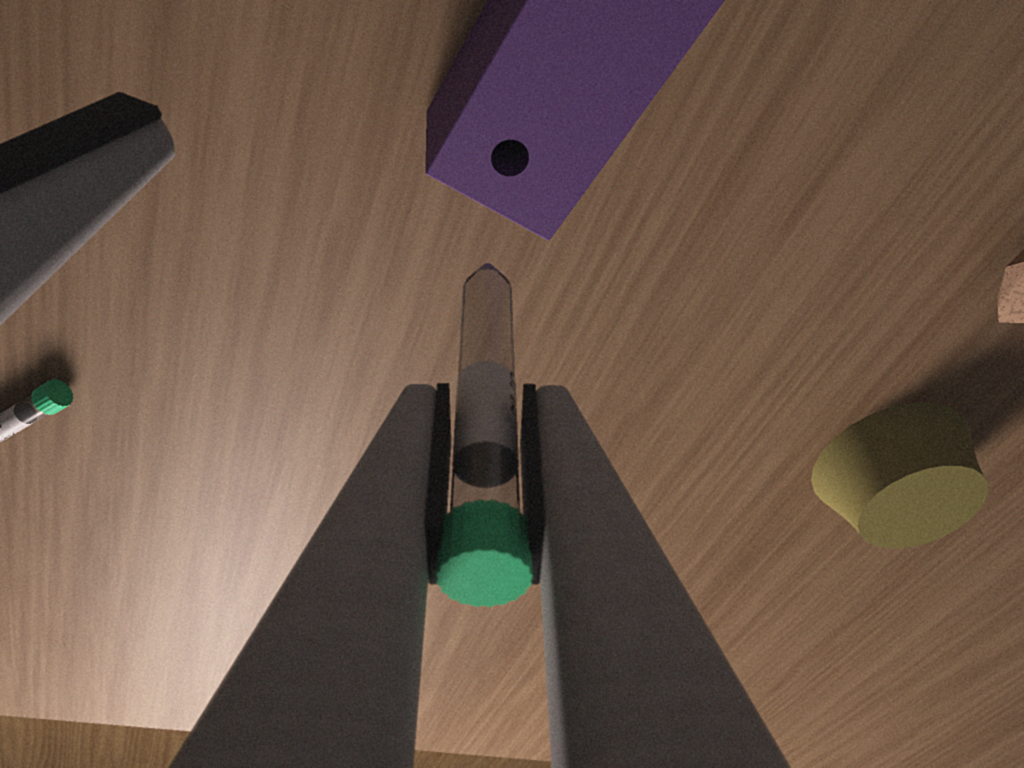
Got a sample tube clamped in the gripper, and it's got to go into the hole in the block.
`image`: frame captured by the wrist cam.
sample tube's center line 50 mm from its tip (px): (485,466)
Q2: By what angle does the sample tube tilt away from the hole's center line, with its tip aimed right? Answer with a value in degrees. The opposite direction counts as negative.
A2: 3
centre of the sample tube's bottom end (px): (487,268)
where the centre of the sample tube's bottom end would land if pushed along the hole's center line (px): (474,150)
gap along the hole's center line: 54.4 mm
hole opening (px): (510,158)
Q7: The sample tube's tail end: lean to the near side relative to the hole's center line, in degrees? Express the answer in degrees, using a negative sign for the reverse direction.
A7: 1
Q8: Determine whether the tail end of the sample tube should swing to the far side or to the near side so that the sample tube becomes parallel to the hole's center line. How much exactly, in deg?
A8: far side, 1°
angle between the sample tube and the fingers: 0°
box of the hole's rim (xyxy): [491, 139, 529, 176]
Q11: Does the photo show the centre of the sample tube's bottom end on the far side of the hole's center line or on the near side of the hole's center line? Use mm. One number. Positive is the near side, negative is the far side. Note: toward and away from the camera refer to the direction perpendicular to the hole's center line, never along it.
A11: 3.4
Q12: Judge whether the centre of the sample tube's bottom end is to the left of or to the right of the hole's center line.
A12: left
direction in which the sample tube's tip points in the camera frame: [-0.02, -0.64, 0.77]
